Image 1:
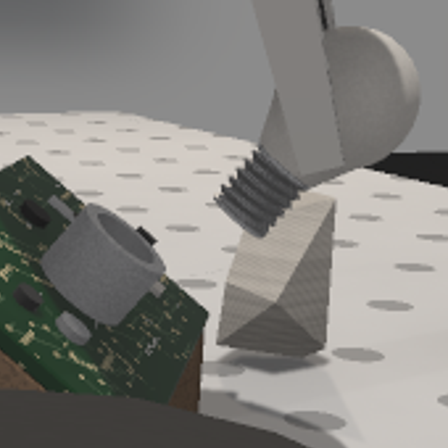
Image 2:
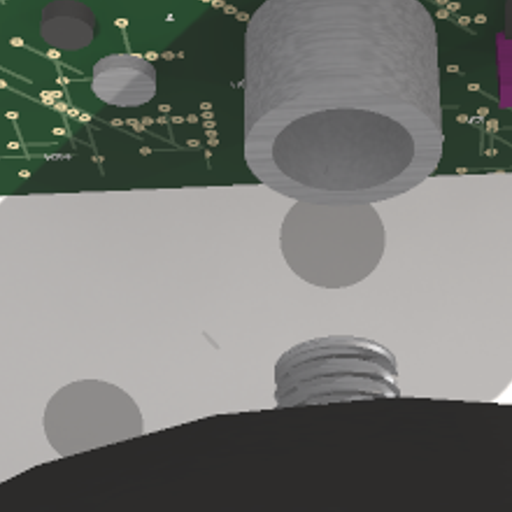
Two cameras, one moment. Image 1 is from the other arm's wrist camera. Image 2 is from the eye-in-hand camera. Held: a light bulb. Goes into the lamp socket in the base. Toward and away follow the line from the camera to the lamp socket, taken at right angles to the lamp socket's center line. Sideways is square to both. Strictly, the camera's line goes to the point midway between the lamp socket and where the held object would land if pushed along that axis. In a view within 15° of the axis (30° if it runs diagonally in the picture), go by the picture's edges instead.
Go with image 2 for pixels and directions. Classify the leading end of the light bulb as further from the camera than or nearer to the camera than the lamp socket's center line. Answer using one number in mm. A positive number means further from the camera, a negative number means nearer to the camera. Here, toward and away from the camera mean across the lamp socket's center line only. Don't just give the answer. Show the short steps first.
Image 2: leading end at (335, 363), lamp socket at (343, 151)
Image 1: leading end at (237, 217), lamp socket at (126, 238)
Let g be the gap along the axis, d the offset away from image 2's camera, and s the offset to the right in image 2
s ≈ -1.4 mm
In image 2 it looks 23.2 mm out along the axis: 0.82 g + 0.57 d = 23.2
In image 1 it looks 13.9 mm across the axis (right is positive): 1.0 d + 0.05 s = 13.9
Solving: g = 18.6 mm, d = 14.0 mm
Final answer: 14.0
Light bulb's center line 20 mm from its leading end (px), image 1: (307, 140)
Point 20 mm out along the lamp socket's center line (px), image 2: (347, 312)
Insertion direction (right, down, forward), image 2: [-0.02, -0.89, 0.46]
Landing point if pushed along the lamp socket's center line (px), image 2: (332, 221)
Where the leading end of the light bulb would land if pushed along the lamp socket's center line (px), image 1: (175, 284)
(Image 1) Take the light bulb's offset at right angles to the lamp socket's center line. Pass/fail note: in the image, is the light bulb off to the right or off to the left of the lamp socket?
Off to the right
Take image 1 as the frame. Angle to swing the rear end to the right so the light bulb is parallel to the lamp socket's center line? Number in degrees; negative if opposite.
0
